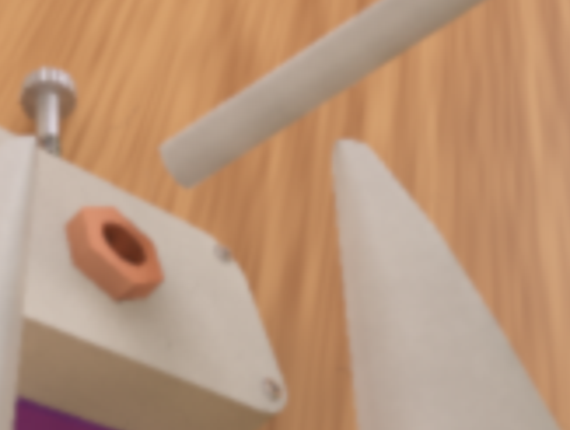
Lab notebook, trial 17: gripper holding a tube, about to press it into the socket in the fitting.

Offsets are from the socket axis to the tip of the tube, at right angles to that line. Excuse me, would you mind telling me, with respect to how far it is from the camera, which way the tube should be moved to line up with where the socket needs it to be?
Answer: Nearer the camera
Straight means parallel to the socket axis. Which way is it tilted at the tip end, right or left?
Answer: left
